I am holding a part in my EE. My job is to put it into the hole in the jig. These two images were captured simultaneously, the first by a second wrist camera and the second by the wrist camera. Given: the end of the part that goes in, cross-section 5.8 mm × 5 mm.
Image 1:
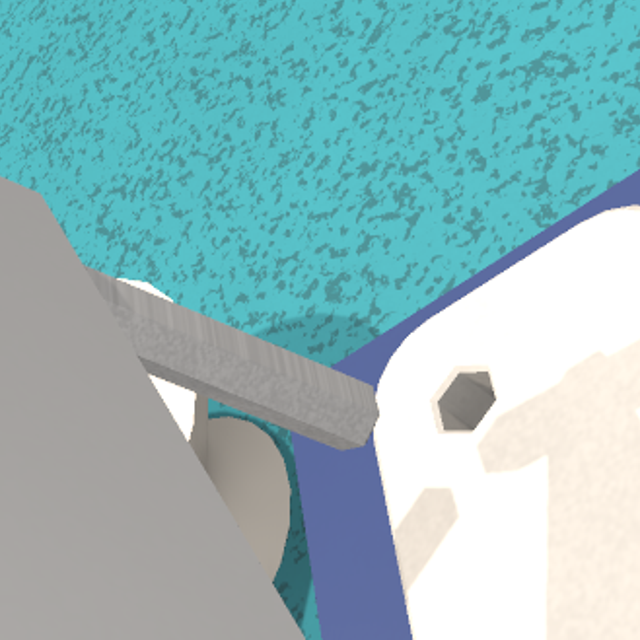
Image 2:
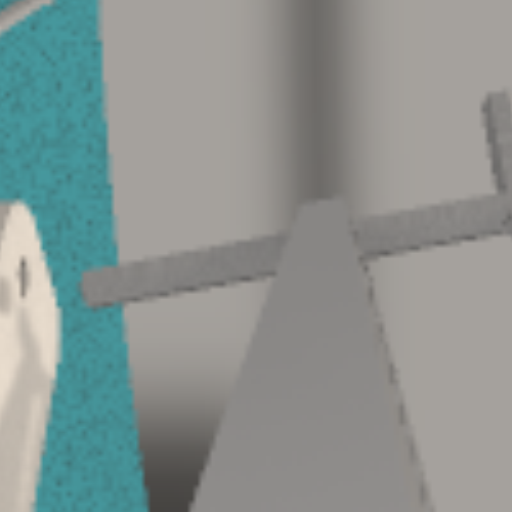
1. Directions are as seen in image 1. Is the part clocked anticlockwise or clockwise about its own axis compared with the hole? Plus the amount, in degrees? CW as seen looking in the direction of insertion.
Anticlockwise, 3 degrees

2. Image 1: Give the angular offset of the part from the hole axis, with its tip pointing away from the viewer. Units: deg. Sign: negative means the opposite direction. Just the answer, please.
-7

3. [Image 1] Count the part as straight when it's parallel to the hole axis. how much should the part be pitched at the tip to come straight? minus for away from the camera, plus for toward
-7°

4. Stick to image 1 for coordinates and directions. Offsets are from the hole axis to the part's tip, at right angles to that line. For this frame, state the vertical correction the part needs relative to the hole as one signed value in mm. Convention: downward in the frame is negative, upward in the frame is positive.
+6.3 mm

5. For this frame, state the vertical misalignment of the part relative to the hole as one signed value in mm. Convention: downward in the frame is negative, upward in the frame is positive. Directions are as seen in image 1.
-6.3 mm

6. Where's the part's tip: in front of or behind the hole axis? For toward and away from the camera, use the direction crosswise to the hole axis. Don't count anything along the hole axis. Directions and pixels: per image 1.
In front

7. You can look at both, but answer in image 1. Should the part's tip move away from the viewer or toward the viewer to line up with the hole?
Away

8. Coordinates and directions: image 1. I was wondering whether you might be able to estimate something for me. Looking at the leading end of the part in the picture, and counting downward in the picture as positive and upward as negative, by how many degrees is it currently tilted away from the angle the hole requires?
-10°

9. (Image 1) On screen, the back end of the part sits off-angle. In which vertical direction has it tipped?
Down
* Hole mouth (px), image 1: [463, 399]
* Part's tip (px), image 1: [360, 419]
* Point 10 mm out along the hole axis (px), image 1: [389, 346]
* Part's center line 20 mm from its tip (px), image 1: [153, 335]
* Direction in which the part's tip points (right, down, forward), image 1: [0.85, 0.39, 0.36]
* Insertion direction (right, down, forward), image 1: [0.71, 0.52, 0.47]
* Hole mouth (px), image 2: [25, 278]
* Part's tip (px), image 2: [86, 290]
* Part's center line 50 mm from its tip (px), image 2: [432, 226]
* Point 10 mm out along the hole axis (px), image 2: [89, 276]
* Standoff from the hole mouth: 11.1 mm
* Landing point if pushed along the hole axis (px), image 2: [12, 292]
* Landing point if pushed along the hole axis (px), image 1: [444, 476]
